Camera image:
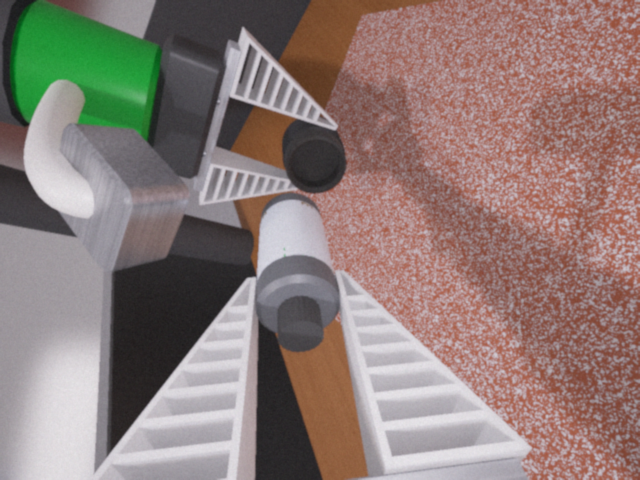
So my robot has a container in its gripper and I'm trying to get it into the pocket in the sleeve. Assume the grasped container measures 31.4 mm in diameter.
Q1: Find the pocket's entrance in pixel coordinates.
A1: (316, 166)
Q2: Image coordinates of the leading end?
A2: (291, 217)
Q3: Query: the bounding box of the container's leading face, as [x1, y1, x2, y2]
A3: [265, 194, 316, 239]
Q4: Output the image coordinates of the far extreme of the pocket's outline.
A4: (319, 188)
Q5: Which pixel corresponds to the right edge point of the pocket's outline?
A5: (340, 163)
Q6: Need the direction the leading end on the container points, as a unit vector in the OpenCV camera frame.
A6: [-0.11, -0.55, 0.83]
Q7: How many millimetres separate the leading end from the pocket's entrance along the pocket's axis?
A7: 58.1 mm
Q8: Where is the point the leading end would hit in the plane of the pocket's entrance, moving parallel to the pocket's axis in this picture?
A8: (287, 170)
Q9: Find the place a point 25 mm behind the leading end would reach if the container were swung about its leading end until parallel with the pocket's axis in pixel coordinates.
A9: (293, 246)
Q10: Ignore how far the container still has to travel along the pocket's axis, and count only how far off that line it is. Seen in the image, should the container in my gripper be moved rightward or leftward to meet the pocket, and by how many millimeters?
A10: Rightward, 19.5 mm
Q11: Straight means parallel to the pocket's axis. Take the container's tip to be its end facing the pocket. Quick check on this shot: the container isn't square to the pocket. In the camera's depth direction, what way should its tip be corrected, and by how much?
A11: Toward the camera, 3°
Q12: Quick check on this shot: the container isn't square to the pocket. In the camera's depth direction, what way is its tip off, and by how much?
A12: Away from the camera, 3°
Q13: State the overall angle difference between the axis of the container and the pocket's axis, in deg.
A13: 3°
